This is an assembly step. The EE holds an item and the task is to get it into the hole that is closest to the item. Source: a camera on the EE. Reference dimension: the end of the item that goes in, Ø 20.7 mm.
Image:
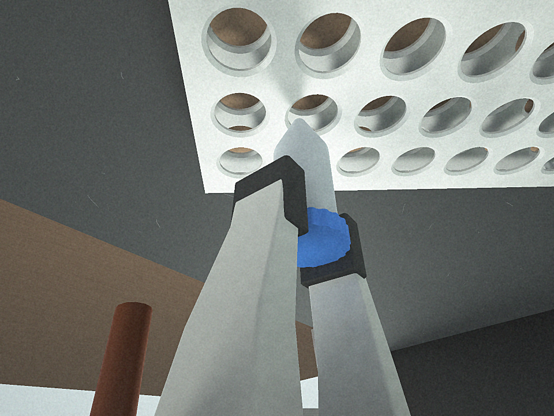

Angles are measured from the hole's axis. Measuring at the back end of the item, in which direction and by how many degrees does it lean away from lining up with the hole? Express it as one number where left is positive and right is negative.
+4°
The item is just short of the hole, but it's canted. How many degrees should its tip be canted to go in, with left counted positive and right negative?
+4°
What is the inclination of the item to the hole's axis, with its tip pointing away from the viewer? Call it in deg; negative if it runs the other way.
7
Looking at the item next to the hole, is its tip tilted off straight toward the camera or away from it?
Its tip is tilted off away from the camera.
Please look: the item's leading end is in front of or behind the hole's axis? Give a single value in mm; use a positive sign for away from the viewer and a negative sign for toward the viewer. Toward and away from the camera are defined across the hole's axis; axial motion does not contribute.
-3.4
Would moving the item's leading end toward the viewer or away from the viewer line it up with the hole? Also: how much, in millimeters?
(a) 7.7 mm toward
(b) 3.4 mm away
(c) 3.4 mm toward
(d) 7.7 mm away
b
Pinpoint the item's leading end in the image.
(299, 123)
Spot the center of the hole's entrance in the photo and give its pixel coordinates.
(313, 117)
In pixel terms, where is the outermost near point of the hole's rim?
(310, 97)
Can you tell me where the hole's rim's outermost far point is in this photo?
(315, 134)
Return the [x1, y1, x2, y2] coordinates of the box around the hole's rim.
[288, 96, 338, 135]
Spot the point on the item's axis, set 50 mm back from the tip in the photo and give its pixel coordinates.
(305, 223)
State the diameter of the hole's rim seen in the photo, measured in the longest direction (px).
51 px
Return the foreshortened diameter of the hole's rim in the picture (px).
37 px
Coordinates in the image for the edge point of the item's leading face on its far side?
(300, 128)
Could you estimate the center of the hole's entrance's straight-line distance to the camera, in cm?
13.9 cm
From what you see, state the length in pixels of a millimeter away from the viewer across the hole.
1.7
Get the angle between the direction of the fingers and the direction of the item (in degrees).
0°
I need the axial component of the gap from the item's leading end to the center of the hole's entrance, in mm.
5.2 mm
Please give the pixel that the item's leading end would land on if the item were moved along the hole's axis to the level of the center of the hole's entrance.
(297, 114)
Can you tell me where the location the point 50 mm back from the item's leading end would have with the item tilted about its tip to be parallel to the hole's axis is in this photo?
(317, 231)
